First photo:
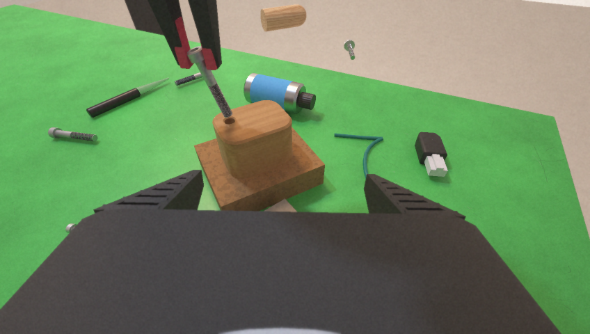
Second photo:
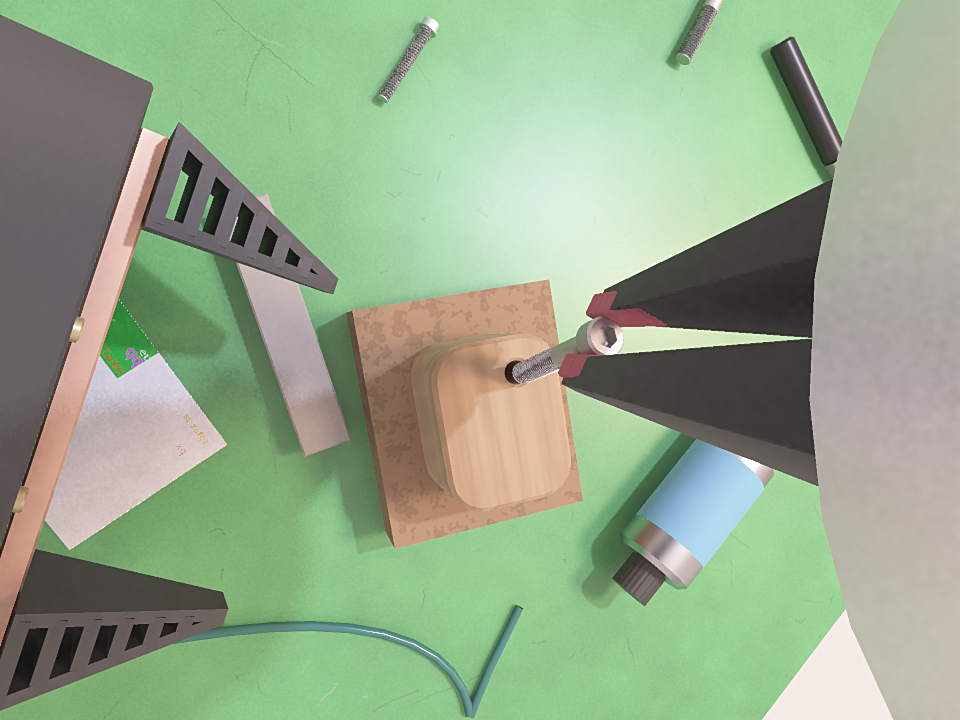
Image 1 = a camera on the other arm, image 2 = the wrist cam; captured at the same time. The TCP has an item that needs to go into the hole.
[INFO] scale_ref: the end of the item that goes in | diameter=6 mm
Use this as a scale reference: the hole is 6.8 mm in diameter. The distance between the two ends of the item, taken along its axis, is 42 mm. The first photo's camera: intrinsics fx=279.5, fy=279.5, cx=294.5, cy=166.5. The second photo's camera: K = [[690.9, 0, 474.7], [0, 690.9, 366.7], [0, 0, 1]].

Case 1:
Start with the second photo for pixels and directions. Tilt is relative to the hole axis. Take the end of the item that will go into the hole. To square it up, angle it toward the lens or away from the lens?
Away from the lens
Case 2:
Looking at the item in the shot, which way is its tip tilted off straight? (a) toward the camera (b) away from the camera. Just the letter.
a
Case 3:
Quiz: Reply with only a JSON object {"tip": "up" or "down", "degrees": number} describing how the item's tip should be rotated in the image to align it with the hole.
{"tip": "up", "degrees": 14.7}
